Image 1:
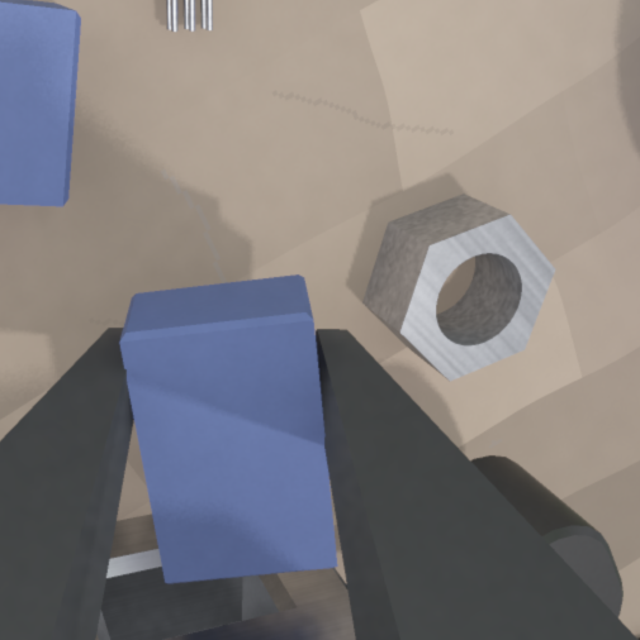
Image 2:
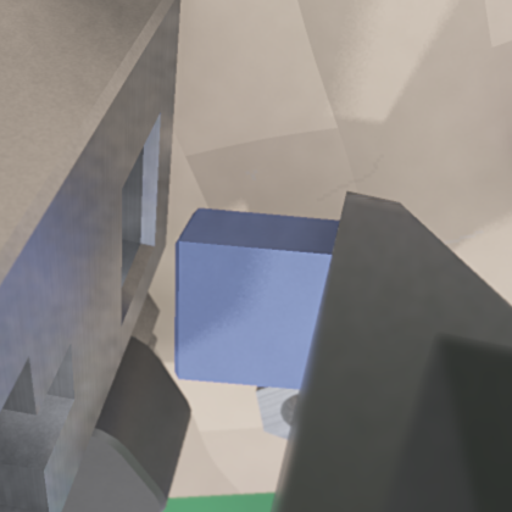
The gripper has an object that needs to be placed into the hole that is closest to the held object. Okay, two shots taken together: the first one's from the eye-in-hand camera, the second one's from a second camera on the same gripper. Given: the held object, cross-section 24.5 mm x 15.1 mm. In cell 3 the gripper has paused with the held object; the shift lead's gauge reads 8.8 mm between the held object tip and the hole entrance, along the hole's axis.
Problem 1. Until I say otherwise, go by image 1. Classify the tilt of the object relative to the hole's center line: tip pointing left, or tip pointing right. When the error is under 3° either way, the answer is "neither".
Right
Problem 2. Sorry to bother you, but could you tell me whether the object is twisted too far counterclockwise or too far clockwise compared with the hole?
Clockwise
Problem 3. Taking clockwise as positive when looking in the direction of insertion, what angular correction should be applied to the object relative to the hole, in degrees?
-19°
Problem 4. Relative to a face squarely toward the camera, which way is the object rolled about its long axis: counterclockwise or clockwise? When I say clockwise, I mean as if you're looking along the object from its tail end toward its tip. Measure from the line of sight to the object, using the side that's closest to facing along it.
Clockwise
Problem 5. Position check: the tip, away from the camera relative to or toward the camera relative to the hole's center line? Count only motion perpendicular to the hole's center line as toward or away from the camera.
Toward
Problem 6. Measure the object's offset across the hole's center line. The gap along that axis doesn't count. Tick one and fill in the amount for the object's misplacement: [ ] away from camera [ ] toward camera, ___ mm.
Toward camera, 2 mm
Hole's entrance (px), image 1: (183, 586)
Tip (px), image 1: (250, 546)
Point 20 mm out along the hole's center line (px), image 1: (181, 476)
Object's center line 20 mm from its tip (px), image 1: (234, 431)
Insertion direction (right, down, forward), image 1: [0.00, 0.93, 0.38]
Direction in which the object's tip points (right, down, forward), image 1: [0.13, 0.92, 0.38]
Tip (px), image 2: (183, 291)
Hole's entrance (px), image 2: (140, 221)
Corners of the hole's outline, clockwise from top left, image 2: (156, 129), (151, 245), (125, 310), (126, 190)
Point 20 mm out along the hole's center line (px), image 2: (261, 246)
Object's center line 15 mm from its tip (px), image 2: (273, 299)
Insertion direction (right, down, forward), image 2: [-0.98, -0.20, -0.08]
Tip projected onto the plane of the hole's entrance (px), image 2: (131, 280)
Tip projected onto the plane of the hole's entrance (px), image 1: (249, 593)
